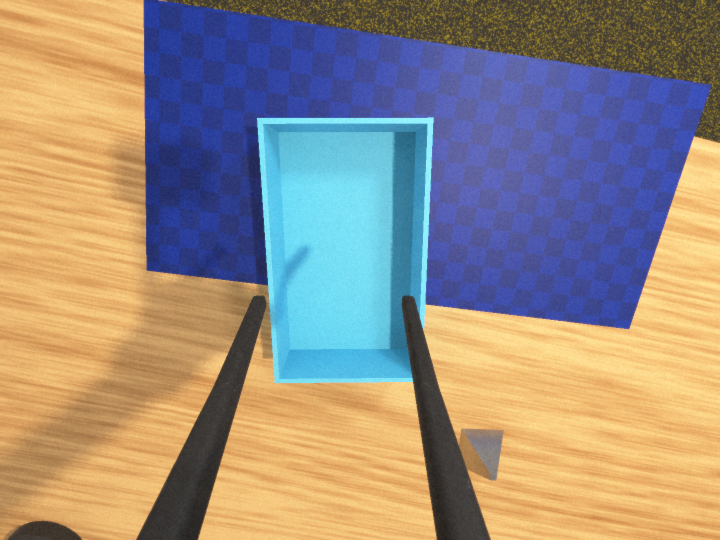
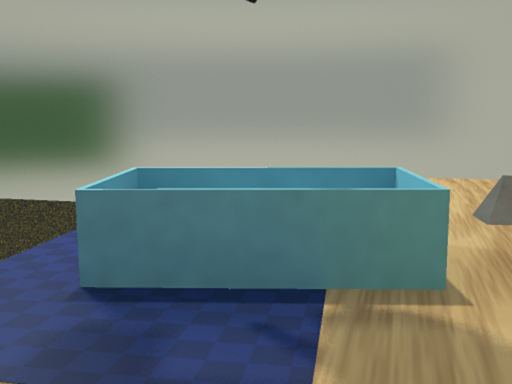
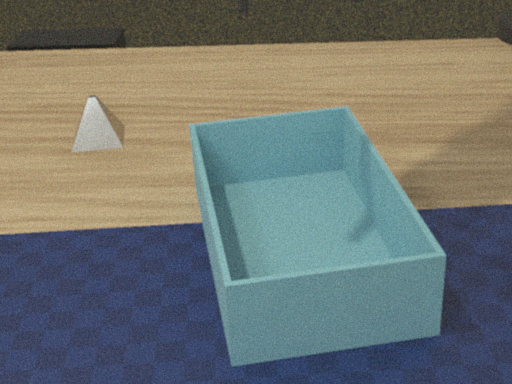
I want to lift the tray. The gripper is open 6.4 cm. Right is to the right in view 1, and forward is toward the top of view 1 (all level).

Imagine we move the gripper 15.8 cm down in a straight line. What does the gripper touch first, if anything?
Nothing
